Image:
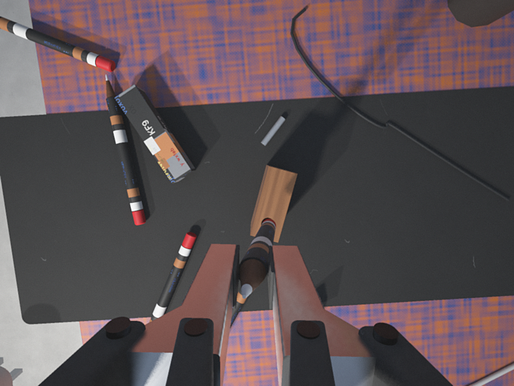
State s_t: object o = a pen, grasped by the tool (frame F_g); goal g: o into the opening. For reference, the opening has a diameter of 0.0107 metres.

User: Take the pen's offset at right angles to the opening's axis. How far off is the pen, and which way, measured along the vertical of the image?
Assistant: 4.1 mm toward the top
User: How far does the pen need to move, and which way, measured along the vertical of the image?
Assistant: 4.1 mm toward the bottom
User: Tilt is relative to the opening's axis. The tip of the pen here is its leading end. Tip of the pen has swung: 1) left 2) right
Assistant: 2
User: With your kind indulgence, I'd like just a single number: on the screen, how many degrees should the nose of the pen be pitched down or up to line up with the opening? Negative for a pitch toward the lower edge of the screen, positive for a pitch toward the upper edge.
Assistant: +5.0°
